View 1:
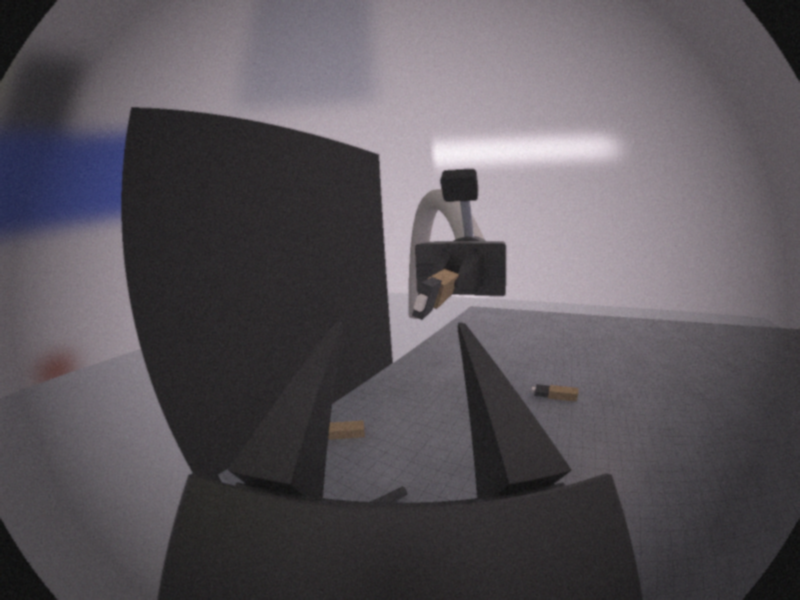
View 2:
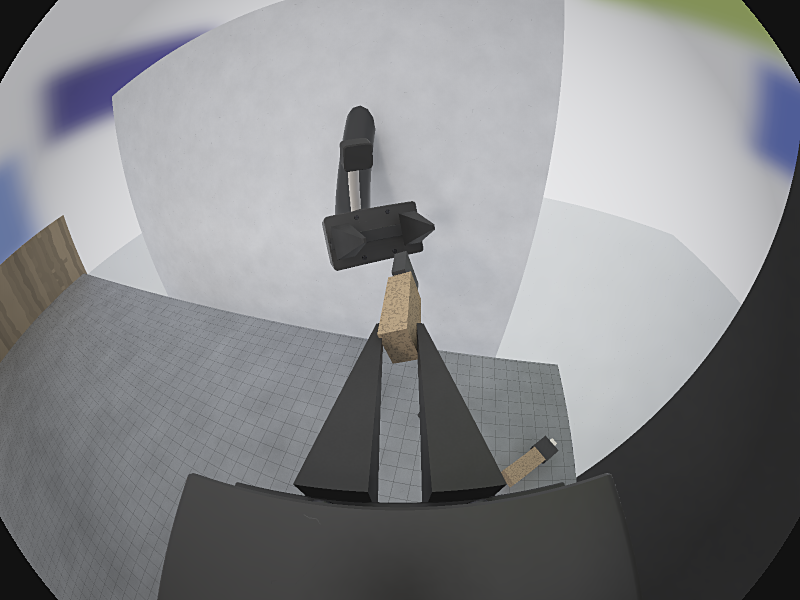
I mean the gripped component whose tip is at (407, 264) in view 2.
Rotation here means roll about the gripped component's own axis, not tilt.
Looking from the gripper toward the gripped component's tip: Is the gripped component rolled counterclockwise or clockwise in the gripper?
counterclockwise

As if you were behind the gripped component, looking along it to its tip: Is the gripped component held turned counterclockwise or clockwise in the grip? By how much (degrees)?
18.9° counterclockwise

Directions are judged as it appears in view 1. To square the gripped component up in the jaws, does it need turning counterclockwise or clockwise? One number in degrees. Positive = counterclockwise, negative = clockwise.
18.9
